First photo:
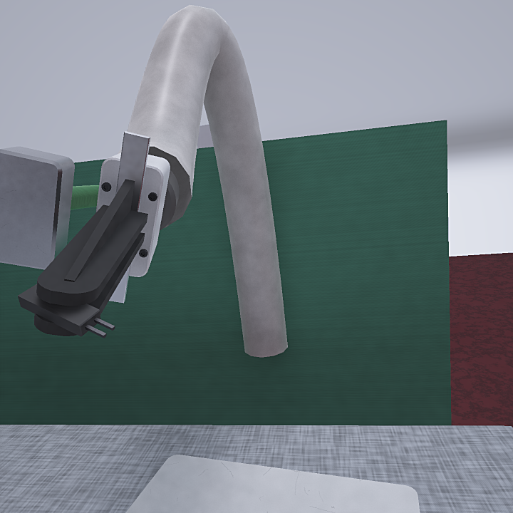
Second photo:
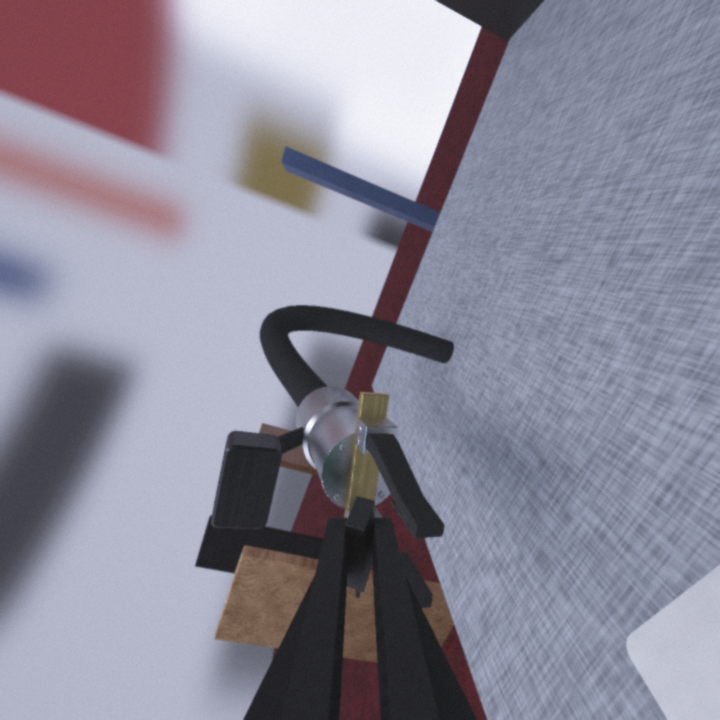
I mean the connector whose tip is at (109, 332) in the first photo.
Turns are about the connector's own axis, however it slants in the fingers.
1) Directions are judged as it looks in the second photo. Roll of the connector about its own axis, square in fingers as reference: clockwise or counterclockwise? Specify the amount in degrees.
18 deg clockwise
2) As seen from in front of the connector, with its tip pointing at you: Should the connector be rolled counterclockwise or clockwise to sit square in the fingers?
clockwise
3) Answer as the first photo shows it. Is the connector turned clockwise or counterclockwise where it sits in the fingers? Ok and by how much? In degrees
18 deg counterclockwise
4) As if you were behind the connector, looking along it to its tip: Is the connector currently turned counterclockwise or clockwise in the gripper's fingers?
clockwise
